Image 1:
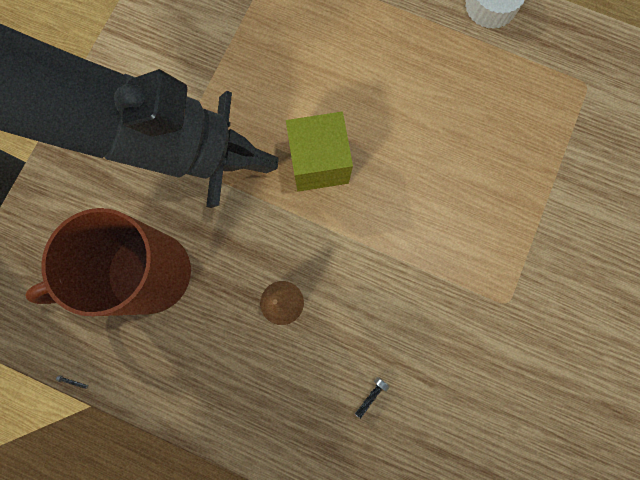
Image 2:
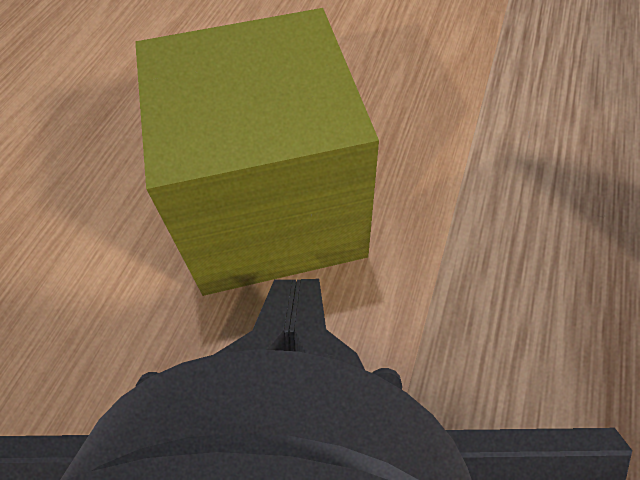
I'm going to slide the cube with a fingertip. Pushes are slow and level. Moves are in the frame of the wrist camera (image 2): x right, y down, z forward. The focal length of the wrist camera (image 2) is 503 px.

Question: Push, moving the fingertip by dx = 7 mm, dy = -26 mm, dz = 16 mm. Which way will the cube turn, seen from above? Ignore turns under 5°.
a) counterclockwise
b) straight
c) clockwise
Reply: a

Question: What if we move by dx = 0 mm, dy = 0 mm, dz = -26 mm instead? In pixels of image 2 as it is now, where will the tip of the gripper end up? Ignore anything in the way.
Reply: (293, 331)
